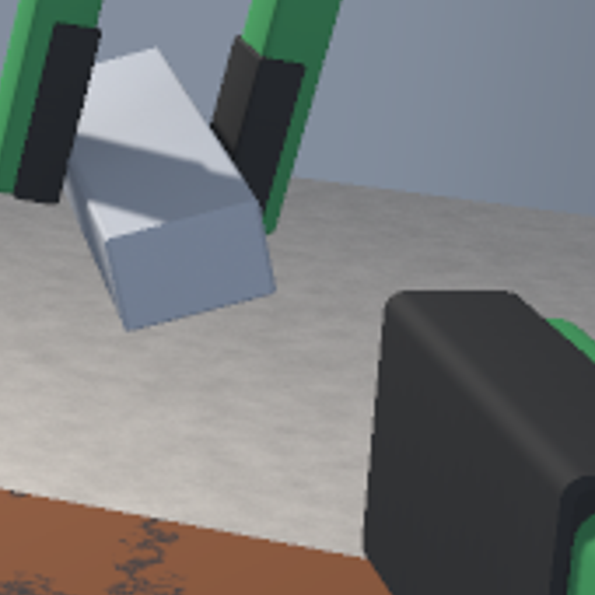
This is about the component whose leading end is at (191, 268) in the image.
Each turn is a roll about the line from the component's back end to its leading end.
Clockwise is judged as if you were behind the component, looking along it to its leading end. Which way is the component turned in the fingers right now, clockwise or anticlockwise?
Clockwise
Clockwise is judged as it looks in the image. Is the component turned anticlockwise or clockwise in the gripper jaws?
Anticlockwise
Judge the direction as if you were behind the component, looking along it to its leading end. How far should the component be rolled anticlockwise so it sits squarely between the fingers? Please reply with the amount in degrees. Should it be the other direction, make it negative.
27
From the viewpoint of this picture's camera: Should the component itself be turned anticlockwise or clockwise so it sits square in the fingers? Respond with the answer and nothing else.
Clockwise
